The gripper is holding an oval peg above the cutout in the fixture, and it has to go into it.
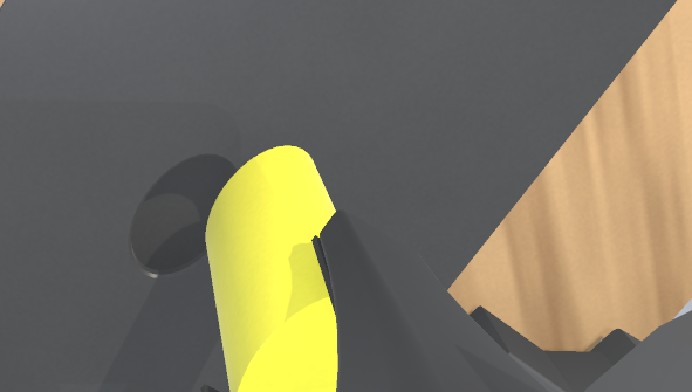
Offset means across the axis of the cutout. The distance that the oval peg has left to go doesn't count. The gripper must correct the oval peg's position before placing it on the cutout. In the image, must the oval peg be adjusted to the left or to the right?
To the left
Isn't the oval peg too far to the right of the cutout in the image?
Yes
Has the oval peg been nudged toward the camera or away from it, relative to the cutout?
Toward it
